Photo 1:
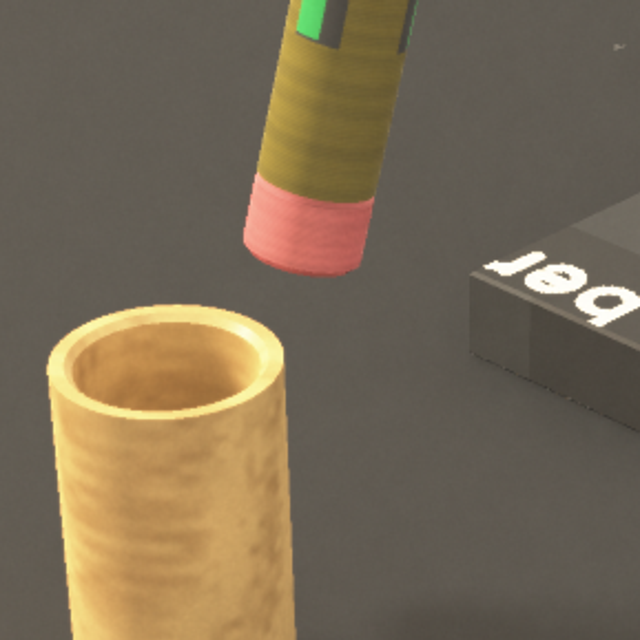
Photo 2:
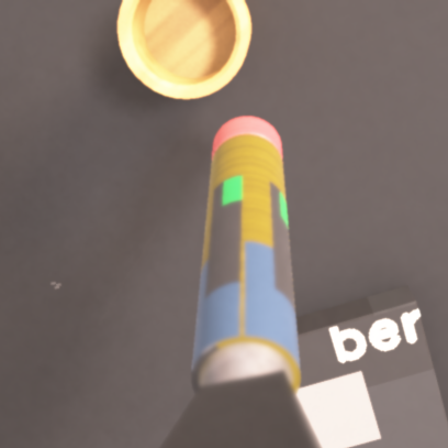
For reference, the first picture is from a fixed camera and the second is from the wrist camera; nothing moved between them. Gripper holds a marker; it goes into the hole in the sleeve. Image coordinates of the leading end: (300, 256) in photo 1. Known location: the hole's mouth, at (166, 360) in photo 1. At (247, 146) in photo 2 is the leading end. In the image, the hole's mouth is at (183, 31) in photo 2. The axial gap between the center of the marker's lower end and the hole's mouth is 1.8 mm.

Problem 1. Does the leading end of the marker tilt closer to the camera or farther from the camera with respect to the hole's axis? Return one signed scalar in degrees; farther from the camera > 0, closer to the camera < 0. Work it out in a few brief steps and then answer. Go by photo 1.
If it were straight, the marker would be seen about 63° from end-on
It's seen about 70° from end-on
Its back end leans 70 - 63 = 7° farther from the camera, so its leading end points closer to the camera
Final answer: -7

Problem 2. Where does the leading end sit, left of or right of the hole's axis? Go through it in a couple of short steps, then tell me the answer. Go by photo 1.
Leading end at (300, 256), hole at (166, 360)
Gap along the axis ≈ 1.8 mm
Pushed straight in, it lands at (301, 269)
Its miss has a component of 139.4 px right
Scale that way ≈ 8.14 px/mm
Offset = 139.4 / 8.14 = 17.1 mm
Final answer: right

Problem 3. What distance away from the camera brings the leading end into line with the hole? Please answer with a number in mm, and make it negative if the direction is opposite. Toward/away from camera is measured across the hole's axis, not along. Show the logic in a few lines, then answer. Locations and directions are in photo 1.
Leading end at (300, 256), hole at (166, 360)
Gap along the axis ≈ 1.8 mm
Pushed straight in, it lands at (301, 269)
Its miss has a component of 84.4 px farther from the camera
Scale that way ≈ 3.82 px/mm
Offset = 84.4 / 3.82 = 22.1 mm
Final answer: -22.1

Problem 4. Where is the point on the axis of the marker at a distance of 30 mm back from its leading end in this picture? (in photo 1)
(347, 30)

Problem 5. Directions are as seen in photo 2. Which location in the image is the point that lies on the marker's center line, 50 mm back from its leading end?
(246, 268)

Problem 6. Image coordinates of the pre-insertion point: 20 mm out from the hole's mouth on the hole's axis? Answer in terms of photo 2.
(174, 34)

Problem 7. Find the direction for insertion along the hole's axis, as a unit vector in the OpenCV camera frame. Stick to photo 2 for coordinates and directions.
[-0.03, -0.31, 0.95]

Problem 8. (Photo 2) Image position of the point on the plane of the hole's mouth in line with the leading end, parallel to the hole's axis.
(247, 145)
